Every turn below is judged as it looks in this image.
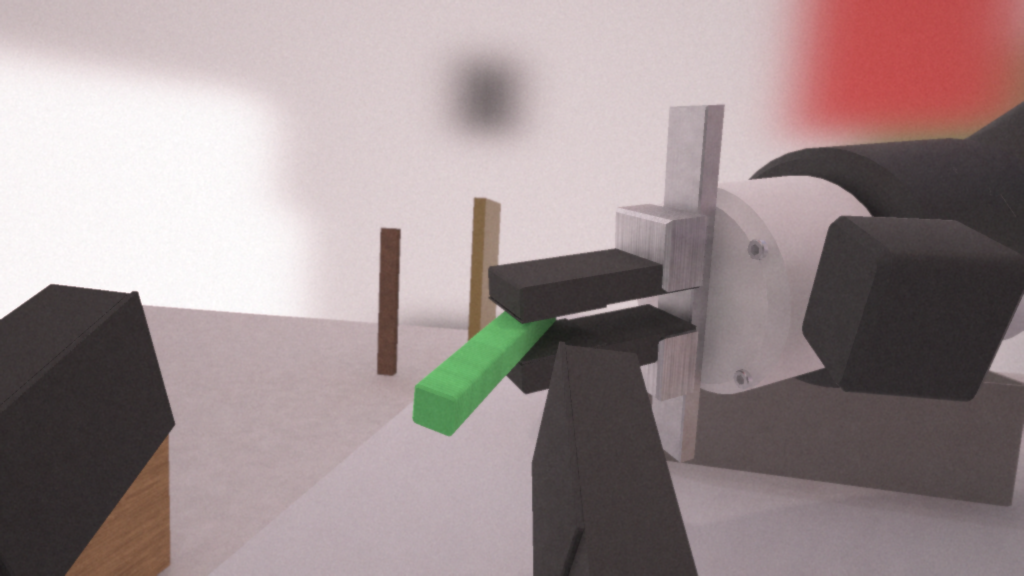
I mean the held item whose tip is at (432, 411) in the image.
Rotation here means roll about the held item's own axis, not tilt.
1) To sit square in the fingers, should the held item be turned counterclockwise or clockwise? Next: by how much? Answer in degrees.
10.3 degrees counterclockwise
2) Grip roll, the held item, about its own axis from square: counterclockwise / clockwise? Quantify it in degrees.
10.3 degrees clockwise
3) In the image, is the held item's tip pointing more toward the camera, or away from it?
toward
